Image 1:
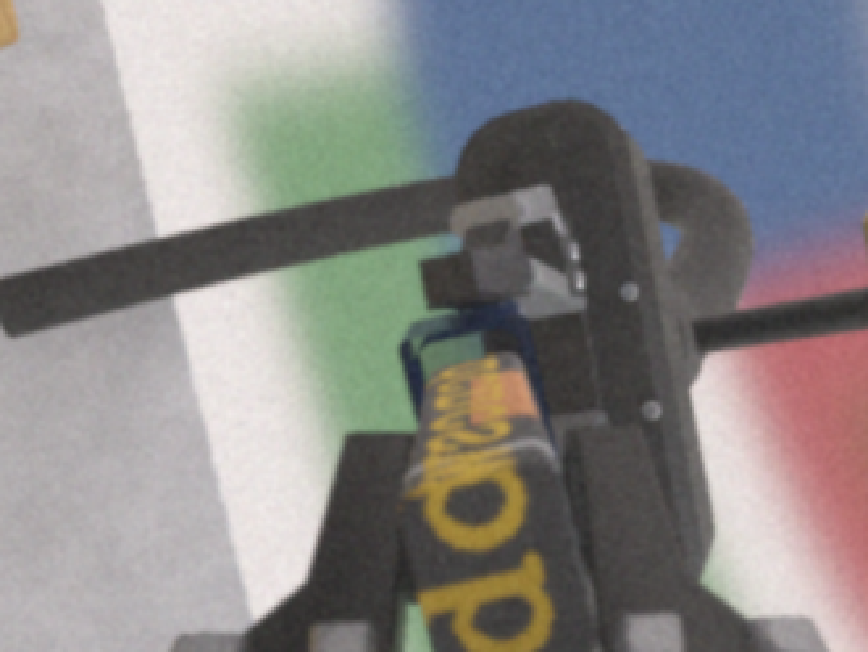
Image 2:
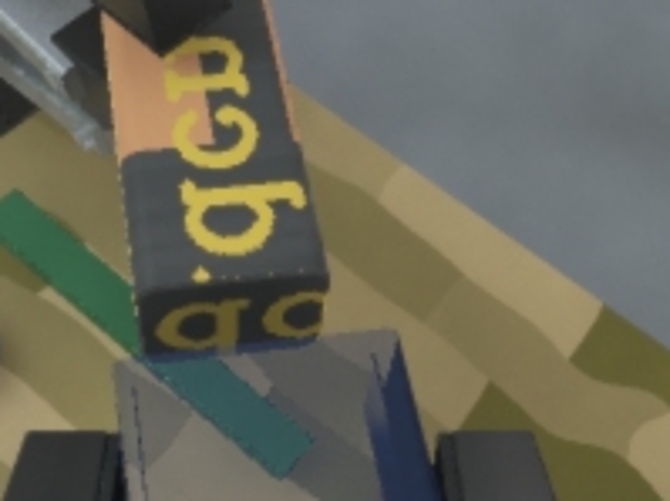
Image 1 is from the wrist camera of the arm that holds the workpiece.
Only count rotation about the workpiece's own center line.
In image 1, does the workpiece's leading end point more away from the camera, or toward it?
Away

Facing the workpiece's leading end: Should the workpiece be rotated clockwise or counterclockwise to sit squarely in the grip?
Counterclockwise

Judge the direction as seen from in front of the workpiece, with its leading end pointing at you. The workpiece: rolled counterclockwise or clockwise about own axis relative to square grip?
Clockwise
